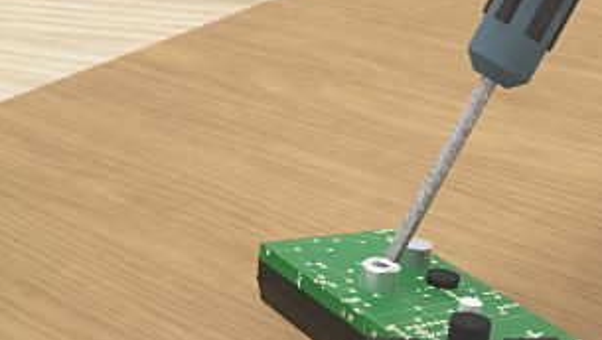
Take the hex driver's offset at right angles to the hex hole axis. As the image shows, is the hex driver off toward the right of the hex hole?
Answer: Yes
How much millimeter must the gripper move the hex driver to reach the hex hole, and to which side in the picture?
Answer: 1.7 mm to the left
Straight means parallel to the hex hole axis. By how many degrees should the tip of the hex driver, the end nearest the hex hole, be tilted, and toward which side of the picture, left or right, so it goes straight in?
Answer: 20° to the right
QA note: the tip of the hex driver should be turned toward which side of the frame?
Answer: Right
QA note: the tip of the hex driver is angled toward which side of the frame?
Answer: Left
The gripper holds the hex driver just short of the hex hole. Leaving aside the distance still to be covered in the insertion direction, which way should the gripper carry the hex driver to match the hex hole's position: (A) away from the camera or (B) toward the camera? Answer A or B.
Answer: A
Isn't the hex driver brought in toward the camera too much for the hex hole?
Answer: Yes
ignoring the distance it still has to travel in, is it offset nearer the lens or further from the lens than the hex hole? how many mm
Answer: nearer the lens, 3.0 mm
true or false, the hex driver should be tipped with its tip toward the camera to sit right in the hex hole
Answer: false
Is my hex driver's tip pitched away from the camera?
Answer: No.
